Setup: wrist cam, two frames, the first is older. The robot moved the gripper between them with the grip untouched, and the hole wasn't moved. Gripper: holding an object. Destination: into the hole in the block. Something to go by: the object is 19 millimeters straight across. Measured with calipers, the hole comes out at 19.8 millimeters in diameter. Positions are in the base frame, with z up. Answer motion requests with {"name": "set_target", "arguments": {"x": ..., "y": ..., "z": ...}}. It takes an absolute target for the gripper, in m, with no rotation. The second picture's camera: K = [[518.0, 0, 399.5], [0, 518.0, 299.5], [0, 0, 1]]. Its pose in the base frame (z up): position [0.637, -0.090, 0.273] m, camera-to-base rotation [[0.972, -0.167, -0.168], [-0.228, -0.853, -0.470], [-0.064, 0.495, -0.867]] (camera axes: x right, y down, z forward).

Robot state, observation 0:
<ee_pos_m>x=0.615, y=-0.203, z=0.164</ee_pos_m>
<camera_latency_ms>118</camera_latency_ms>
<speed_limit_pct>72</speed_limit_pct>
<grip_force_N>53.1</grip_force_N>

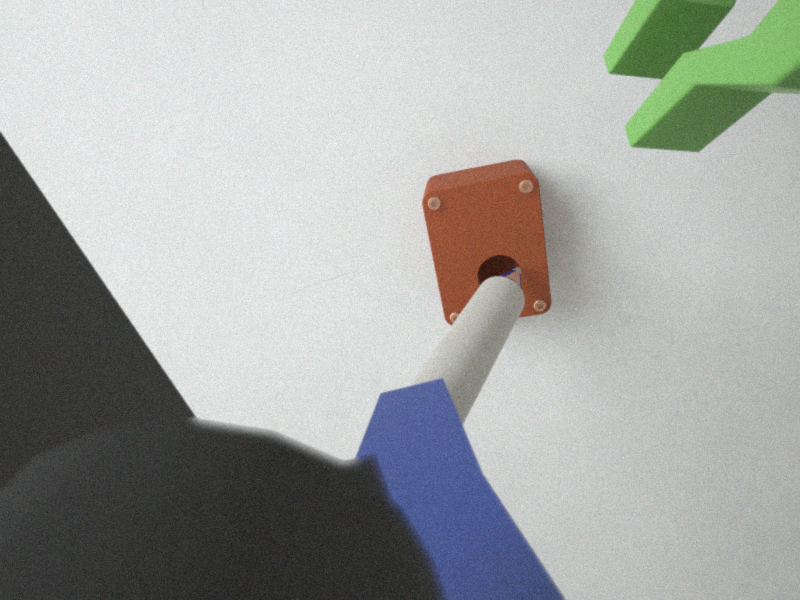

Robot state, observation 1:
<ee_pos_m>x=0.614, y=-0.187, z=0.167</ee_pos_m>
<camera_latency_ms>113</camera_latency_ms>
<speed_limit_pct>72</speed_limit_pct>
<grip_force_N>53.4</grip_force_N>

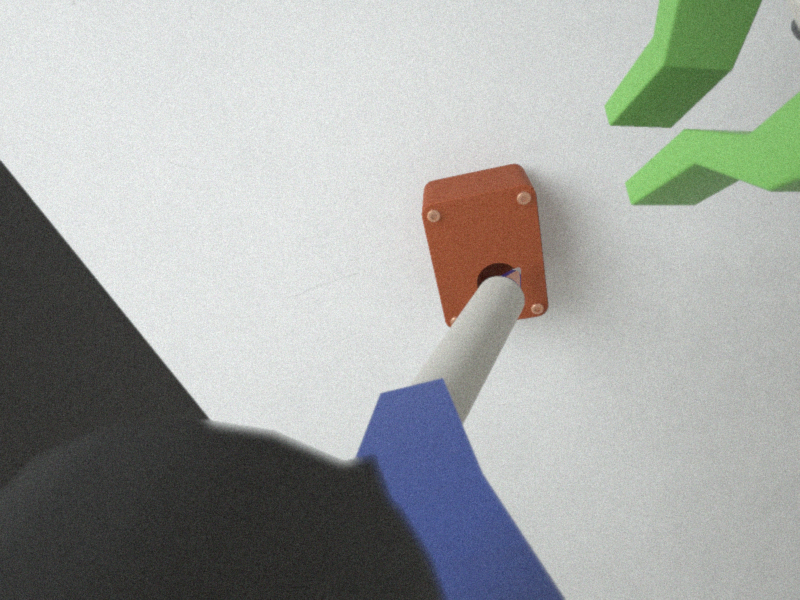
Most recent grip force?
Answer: 53.4 N
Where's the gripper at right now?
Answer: x=0.614, y=-0.187, z=0.167
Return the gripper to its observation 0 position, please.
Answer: {"name": "set_target", "arguments": {"x": 0.615, "y": -0.203, "z": 0.164}}
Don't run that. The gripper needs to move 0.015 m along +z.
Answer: {"name": "set_target", "arguments": {"x": 0.614, "y": -0.187, "z": 0.182}}
